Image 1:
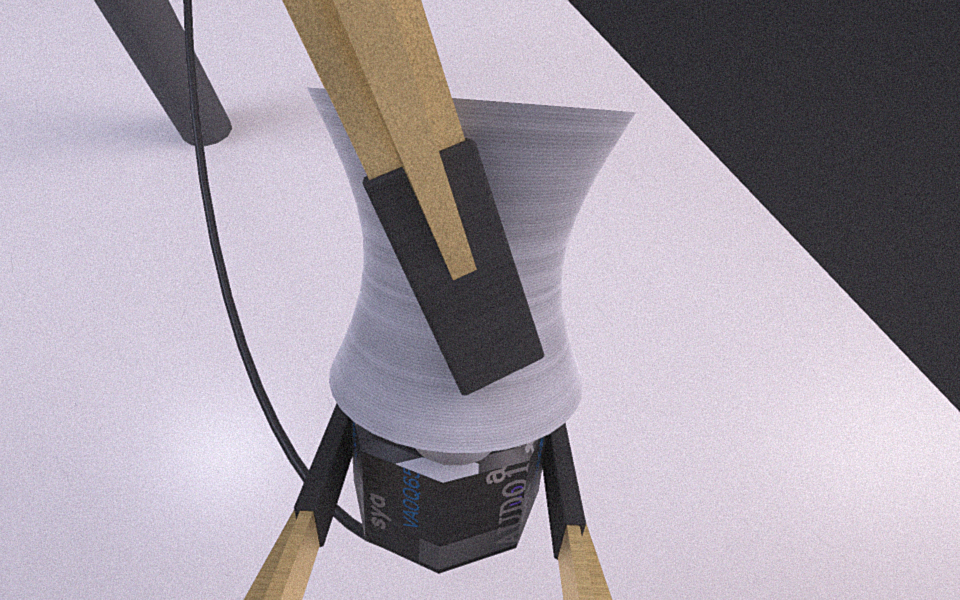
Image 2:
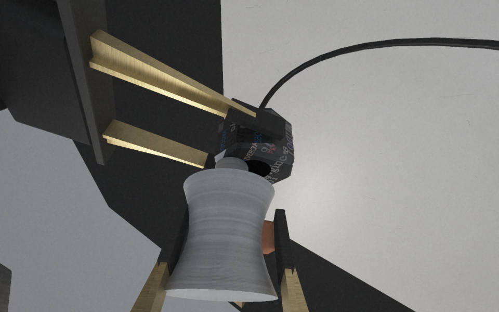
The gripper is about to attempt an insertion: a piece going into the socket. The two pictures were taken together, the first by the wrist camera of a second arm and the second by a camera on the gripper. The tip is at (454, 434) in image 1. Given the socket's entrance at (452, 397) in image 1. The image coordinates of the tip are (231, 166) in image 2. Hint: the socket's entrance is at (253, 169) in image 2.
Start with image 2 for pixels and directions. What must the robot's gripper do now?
Move the piece 1.44 cm to the right and 0.33 cm away from the viewer. Then guide it straight in.
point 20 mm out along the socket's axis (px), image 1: (455, 331)
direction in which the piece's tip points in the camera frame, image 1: [-0.07, 0.91, 0.40]
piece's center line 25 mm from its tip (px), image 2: (228, 201)
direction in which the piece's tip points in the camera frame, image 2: [0.03, -0.81, 0.58]
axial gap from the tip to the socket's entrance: 0.02 cm
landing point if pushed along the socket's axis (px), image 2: (231, 165)
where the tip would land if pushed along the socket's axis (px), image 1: (454, 434)
